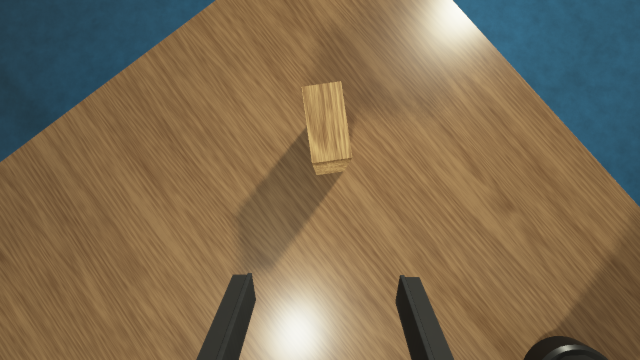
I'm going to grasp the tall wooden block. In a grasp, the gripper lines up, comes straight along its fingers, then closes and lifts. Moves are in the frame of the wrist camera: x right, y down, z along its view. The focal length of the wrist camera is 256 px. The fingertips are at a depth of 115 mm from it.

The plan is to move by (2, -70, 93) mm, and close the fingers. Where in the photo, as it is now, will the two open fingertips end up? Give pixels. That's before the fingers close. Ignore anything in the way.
(286, 152) and (365, 153)

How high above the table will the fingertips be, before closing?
94 mm

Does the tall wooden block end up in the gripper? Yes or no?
Yes

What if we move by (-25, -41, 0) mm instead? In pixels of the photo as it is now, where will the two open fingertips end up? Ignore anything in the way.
(199, 195) and (341, 196)

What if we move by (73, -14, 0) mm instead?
(416, 254) and (561, 256)

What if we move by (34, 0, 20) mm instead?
(328, 270) and (450, 272)

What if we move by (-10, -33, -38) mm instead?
(187, 227) and (401, 229)

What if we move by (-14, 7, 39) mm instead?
(247, 270) and (353, 271)

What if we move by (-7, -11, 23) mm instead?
(252, 248) and (371, 249)

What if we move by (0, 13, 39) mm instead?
(270, 281) and (377, 282)
